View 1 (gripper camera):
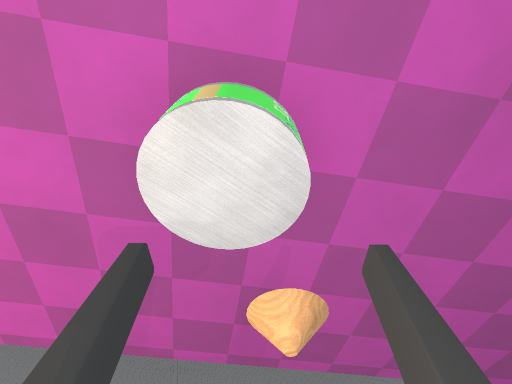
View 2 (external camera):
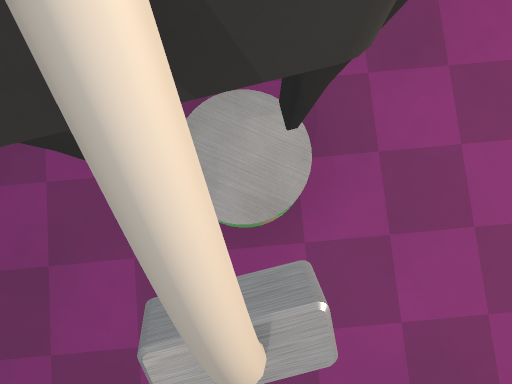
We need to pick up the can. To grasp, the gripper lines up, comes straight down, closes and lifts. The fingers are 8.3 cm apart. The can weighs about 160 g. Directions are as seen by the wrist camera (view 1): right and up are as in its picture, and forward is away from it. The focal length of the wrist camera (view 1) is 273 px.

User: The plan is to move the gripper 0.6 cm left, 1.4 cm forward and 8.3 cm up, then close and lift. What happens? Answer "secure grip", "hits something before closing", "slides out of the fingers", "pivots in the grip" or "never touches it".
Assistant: never touches it

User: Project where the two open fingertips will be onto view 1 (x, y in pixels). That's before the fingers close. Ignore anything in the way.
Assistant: [149, 58] and [339, 59]

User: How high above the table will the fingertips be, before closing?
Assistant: 1.7 cm

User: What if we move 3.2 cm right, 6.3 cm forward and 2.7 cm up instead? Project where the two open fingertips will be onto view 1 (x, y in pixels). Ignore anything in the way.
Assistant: [241, 187] and [376, 188]

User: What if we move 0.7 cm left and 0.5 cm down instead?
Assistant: [132, 267] and [345, 268]
